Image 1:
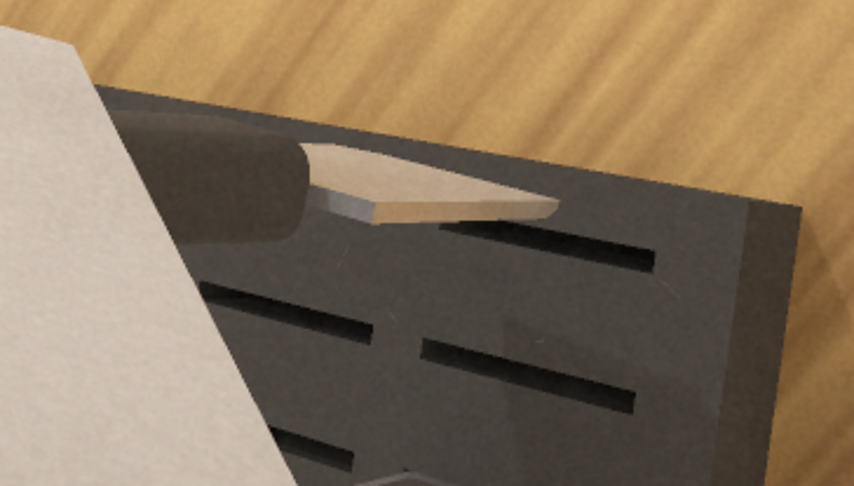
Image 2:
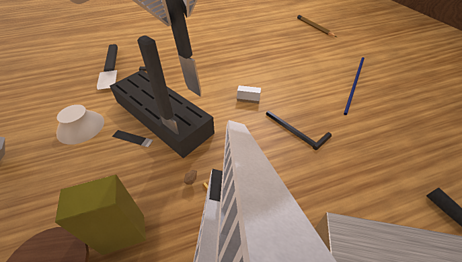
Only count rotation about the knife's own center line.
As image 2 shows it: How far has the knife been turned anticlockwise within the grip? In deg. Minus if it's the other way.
21
